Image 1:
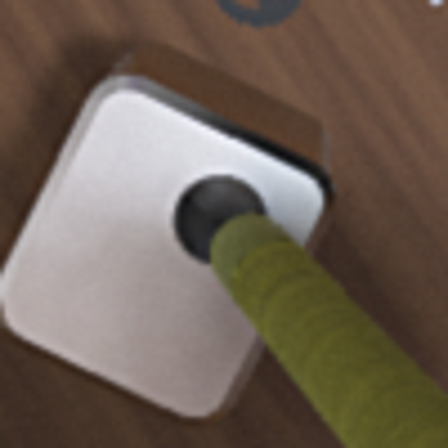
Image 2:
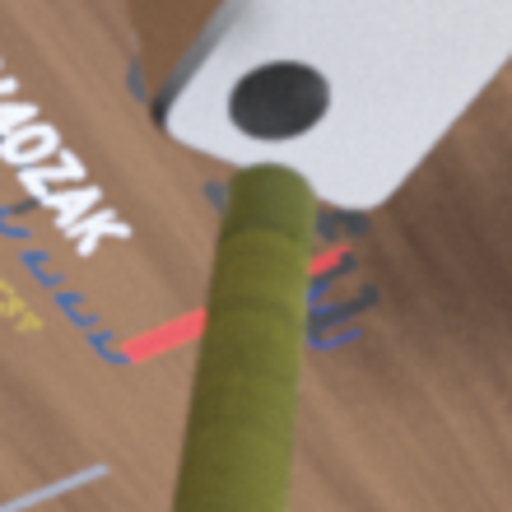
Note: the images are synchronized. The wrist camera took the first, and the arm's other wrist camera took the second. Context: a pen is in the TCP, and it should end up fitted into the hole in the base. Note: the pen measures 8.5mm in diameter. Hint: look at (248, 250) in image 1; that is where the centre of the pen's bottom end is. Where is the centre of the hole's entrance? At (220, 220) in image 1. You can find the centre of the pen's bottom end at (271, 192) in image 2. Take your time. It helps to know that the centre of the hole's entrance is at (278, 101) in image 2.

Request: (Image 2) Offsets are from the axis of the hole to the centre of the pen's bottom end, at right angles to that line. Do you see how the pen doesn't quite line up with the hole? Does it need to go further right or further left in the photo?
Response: It needs to go further right.

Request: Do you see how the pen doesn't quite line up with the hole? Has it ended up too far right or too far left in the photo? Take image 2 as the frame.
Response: It's ended up too far left.

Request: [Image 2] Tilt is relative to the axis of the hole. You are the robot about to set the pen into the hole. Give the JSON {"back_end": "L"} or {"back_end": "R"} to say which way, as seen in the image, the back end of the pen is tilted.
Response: {"back_end": "L"}

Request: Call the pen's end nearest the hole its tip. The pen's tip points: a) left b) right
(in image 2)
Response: b

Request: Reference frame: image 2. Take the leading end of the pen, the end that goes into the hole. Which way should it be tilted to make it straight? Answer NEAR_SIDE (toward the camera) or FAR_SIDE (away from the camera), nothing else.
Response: NEAR_SIDE

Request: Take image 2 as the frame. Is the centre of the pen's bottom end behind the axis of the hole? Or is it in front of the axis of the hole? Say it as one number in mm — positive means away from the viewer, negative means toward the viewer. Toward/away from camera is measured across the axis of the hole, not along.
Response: -1

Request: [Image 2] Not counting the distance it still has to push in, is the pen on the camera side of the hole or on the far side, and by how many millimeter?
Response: On the camera side, 1 mm.
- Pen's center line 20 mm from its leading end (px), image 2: (252, 330)
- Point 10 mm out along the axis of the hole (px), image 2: (298, 166)
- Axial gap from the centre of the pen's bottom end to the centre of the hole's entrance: 14 mm
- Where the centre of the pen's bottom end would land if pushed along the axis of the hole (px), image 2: (245, 100)
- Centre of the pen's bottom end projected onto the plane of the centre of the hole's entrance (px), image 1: (252, 222)

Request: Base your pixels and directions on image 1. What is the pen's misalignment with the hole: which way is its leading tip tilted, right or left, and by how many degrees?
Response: Left, 15 degrees

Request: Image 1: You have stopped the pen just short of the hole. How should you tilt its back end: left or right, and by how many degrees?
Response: Left, 15°
